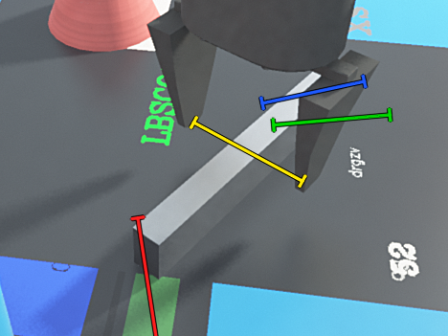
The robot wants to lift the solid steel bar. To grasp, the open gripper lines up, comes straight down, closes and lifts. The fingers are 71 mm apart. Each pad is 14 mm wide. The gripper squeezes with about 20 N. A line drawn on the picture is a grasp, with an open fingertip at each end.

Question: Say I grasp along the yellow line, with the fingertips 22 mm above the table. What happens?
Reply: It's held firmly, and lifts cleanly.
